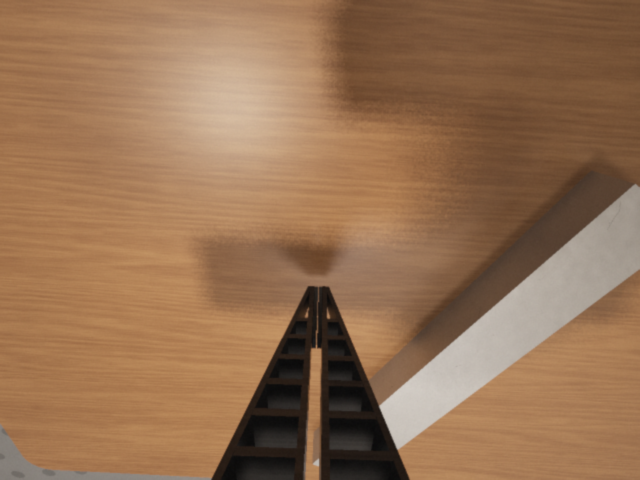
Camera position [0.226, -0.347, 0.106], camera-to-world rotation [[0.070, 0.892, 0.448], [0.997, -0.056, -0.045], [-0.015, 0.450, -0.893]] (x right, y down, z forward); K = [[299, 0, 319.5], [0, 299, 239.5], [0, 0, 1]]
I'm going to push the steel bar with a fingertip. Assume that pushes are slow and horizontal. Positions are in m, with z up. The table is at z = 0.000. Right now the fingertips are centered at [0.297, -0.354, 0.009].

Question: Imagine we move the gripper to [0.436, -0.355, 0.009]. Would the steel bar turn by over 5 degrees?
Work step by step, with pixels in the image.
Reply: The push goes from [318, 291] to [334, 479].
In the image, it goes mostly down.
The center of mass is at [446, 361].
The push's line passes left of the center of mass.
Pushing down, left of the center of mass, turns it counterclockwise.
Answer: Yes

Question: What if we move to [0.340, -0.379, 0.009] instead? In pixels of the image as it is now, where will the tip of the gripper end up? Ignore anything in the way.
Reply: [272, 370]

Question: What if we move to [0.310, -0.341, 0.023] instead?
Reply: [355, 341]

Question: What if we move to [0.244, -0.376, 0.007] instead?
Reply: [240, 158]
